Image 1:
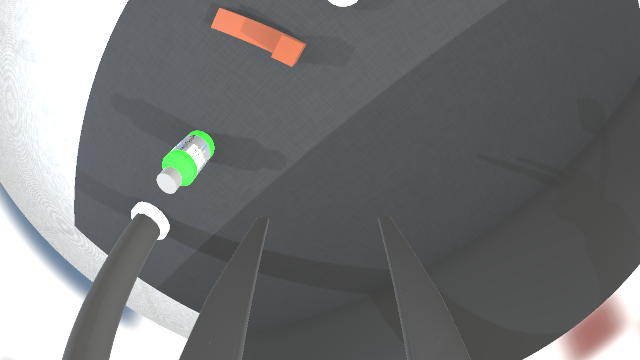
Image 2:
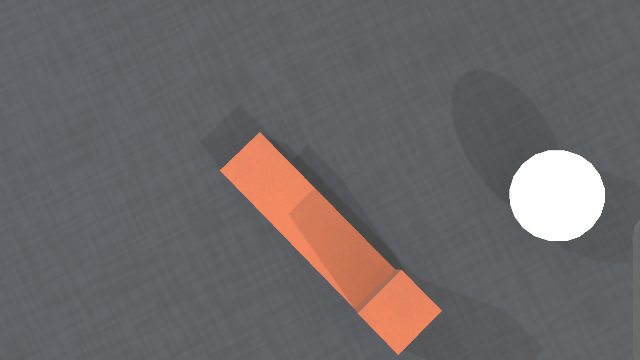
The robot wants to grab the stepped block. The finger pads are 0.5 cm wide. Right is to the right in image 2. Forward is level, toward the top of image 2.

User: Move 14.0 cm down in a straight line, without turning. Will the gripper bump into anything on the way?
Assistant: No
